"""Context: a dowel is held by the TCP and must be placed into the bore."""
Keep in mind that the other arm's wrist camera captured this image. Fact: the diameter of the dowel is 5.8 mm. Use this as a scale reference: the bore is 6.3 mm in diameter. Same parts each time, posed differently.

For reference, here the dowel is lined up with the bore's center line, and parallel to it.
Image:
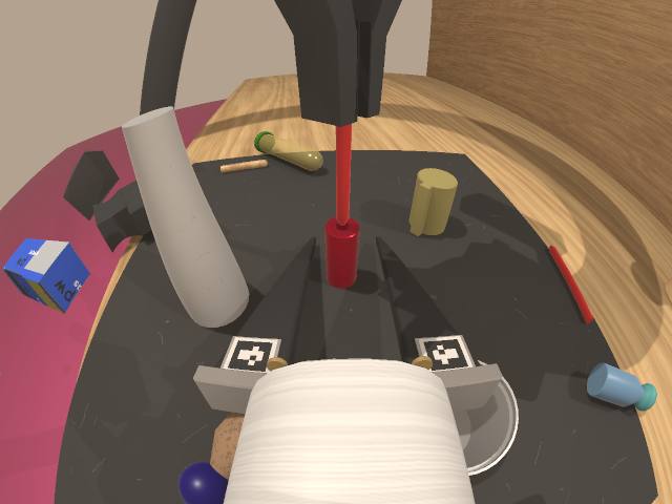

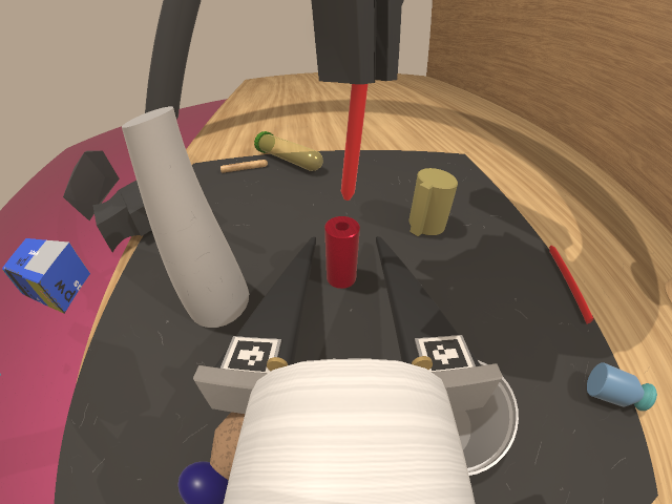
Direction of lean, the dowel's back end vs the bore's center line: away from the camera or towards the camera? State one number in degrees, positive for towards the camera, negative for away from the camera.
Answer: -5

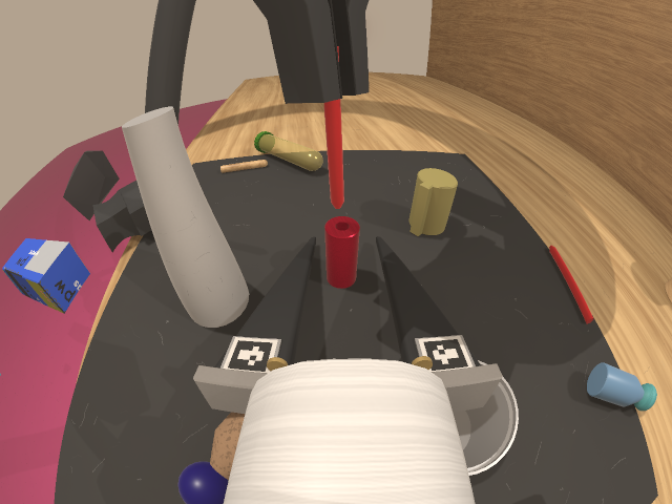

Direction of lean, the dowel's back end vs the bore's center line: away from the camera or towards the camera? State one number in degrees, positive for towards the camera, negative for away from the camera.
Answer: 5

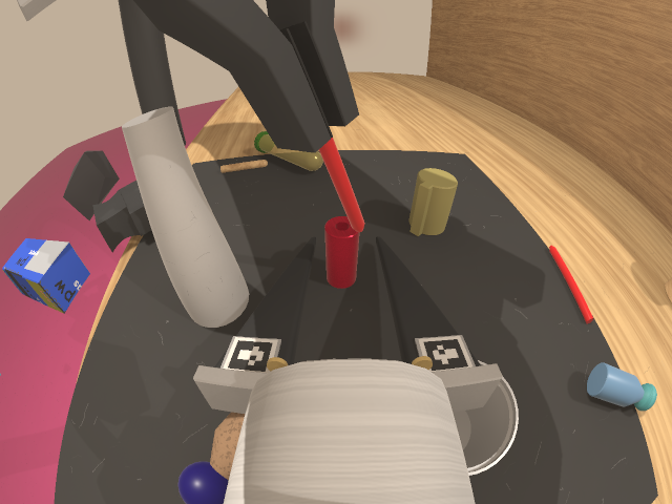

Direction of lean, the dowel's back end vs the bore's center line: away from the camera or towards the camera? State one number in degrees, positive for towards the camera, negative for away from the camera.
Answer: 9

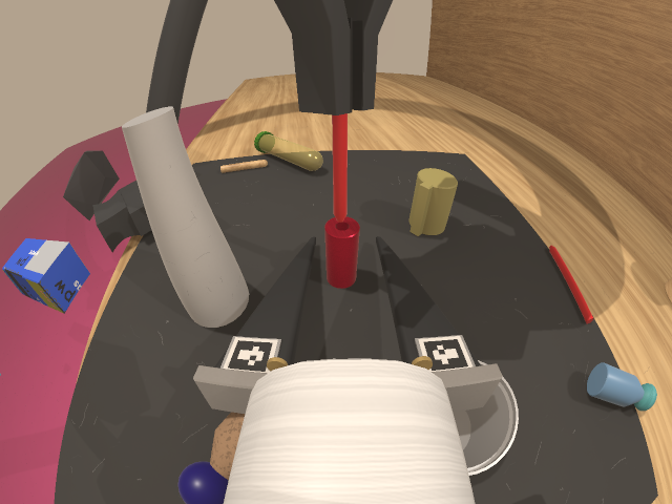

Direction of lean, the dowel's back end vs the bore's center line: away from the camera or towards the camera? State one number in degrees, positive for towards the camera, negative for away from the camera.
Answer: -6
